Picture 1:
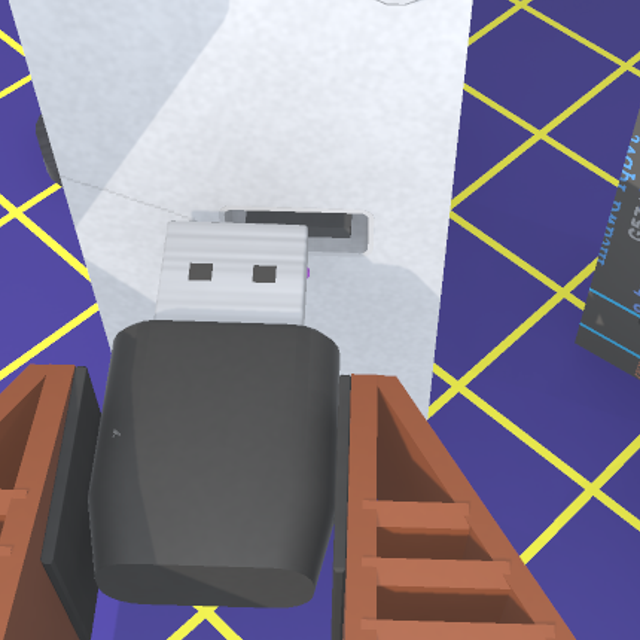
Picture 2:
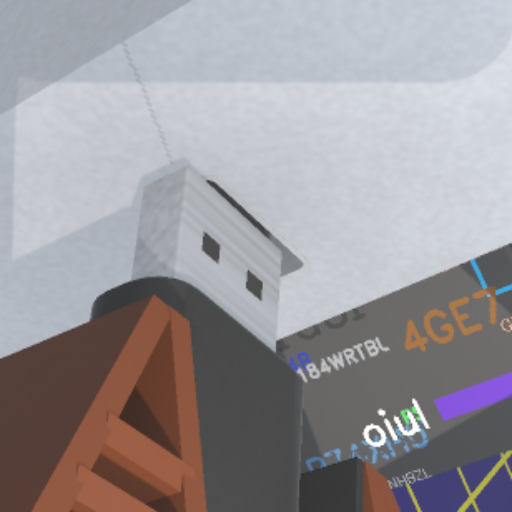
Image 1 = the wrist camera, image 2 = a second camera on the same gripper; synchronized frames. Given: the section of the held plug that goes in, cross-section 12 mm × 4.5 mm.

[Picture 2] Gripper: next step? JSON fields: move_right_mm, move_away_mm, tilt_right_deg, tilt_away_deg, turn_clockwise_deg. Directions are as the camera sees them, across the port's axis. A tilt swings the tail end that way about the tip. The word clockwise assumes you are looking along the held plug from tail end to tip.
{"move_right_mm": 1.7, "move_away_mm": 5.0, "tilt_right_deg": 0, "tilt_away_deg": -1, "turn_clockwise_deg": -1}
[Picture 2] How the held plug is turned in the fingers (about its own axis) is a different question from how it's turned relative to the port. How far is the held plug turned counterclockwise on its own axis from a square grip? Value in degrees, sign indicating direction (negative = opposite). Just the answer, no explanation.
0
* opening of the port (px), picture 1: (297, 231)
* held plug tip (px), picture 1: (239, 238)
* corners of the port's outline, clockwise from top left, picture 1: (223, 209), (368, 213), (367, 253), (228, 249)
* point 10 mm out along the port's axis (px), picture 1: (289, 319)
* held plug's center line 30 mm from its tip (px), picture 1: (208, 552)
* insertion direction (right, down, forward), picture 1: [0.03, -0.83, 0.55]
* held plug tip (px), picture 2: (215, 218)
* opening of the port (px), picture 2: (235, 235)
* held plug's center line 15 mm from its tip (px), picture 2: (199, 379)
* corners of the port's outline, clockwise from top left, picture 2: (159, 203), (210, 177), (306, 265), (257, 287)
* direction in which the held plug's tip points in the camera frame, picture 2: [0.02, -0.84, 0.54]
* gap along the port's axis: 2.8 mm
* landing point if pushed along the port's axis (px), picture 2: (217, 191)
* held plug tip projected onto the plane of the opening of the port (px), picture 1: (242, 214)
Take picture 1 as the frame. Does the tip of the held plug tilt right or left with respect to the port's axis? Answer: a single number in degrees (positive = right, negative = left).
-1
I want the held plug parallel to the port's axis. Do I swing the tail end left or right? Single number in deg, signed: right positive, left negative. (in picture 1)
-1
